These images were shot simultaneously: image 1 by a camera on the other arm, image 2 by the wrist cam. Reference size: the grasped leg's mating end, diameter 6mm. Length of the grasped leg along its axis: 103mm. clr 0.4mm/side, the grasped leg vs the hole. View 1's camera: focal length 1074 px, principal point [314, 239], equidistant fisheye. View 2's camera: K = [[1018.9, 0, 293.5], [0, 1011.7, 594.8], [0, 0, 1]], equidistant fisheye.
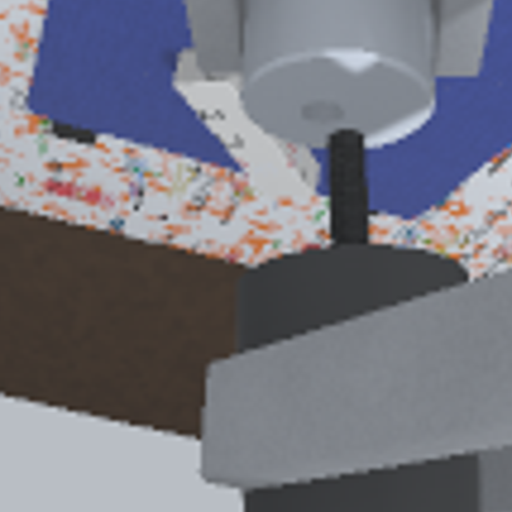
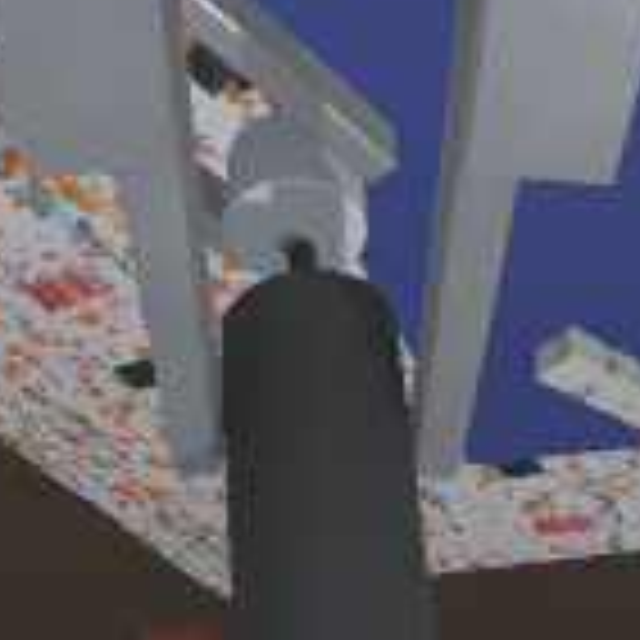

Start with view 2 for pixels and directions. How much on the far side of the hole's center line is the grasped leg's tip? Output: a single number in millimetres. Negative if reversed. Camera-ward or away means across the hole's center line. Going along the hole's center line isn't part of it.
-3.4

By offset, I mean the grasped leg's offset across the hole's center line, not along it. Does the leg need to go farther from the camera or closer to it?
Farther from the camera, by 3.4 mm.

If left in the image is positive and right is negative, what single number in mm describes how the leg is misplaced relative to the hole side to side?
-1.7 mm

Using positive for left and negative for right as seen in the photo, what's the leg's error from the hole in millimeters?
-1.7 mm

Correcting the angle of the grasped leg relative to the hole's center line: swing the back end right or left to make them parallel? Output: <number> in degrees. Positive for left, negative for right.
3

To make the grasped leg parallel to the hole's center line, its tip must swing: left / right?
right
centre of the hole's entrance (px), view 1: [322, 112]
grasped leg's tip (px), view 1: [345, 137]
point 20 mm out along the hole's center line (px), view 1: [319, 231]
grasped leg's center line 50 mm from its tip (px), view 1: [360, 470]
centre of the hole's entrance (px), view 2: [292, 245]
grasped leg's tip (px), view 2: [300, 249]
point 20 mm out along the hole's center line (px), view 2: [291, 313]
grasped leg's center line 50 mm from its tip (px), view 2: [317, 443]
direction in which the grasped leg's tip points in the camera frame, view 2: [-0.05, -0.88, 0.48]
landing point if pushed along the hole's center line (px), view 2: [300, 233]
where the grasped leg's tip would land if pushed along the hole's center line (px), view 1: [346, 108]

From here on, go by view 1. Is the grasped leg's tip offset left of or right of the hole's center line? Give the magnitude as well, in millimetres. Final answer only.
right, 3.6 mm

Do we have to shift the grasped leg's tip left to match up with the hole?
yes
